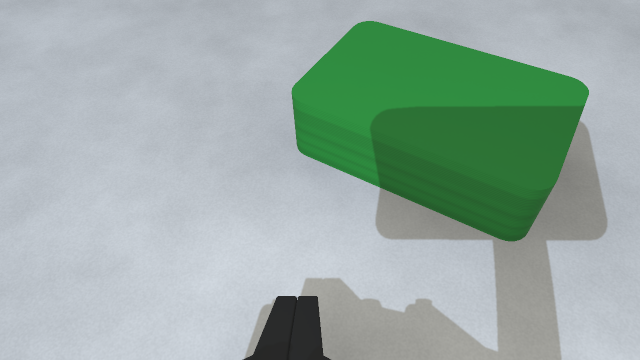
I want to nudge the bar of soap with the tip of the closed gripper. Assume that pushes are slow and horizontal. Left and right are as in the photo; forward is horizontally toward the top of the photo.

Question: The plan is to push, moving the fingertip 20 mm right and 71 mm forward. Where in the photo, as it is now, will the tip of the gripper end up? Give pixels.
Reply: (359, 130)

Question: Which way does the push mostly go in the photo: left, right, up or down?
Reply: up

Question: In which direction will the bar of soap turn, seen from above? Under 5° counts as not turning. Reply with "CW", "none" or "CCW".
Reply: CW

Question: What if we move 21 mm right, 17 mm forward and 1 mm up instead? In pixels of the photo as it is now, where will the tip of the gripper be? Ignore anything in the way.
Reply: (374, 261)

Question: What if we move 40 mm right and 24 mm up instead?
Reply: (474, 273)

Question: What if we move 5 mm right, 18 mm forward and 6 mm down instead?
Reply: (318, 271)
